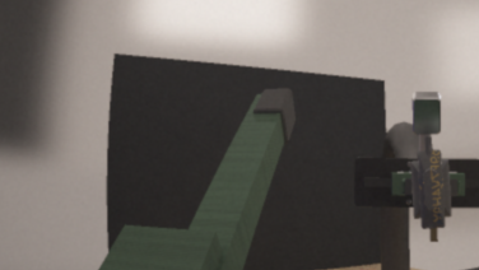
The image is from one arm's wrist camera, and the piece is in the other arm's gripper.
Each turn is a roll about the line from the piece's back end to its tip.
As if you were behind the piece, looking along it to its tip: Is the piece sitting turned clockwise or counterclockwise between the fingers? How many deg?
4° clockwise
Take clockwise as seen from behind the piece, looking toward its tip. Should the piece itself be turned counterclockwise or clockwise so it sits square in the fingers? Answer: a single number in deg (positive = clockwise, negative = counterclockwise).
-4
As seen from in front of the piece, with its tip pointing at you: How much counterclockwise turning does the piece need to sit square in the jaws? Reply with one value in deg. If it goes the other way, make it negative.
-4
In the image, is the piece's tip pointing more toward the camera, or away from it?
Toward
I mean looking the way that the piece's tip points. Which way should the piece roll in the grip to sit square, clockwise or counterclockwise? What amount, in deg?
4° counterclockwise
